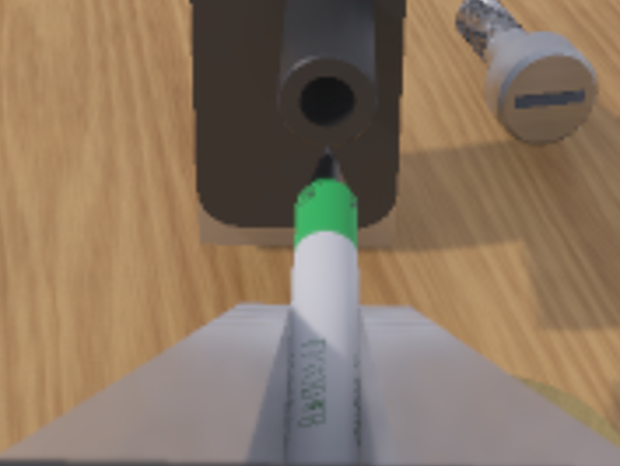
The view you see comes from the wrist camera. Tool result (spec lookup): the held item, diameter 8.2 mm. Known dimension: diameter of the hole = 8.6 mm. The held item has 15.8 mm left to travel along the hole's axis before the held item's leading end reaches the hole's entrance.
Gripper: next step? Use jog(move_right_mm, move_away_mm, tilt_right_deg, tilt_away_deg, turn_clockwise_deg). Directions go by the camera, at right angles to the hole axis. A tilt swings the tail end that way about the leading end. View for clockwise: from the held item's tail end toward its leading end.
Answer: jog(-0.2, 0.0, 0, 0, 0)
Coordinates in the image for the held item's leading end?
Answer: [327, 148]
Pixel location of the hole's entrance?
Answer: [327, 102]
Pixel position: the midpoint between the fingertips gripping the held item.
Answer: [324, 332]
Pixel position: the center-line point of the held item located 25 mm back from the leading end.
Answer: [326, 234]
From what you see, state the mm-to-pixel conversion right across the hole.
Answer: 6.5
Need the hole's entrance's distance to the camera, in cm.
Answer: 23.8 cm
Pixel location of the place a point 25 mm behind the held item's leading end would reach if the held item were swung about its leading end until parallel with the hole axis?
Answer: [326, 235]
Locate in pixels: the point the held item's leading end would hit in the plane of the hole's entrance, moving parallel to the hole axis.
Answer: [328, 102]
